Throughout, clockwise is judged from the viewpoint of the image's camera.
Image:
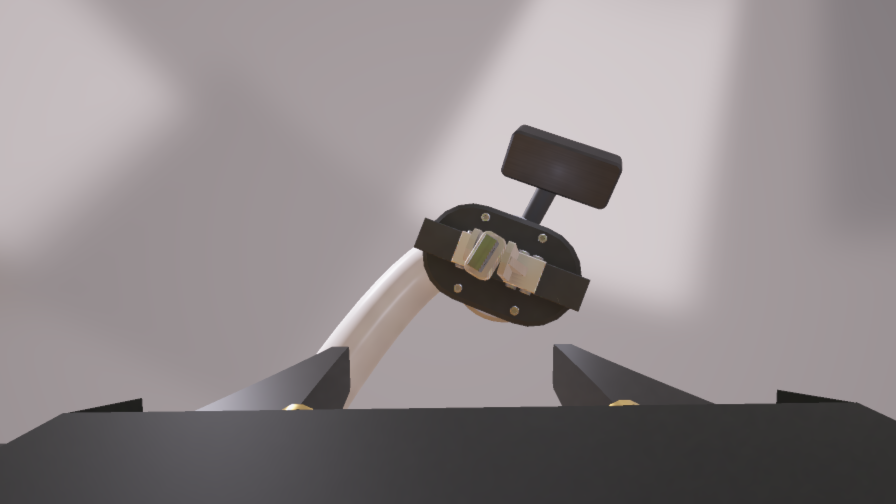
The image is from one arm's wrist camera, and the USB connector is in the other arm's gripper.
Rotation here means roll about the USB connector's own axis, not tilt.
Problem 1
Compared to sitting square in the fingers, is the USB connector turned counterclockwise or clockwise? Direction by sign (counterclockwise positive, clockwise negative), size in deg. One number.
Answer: -11
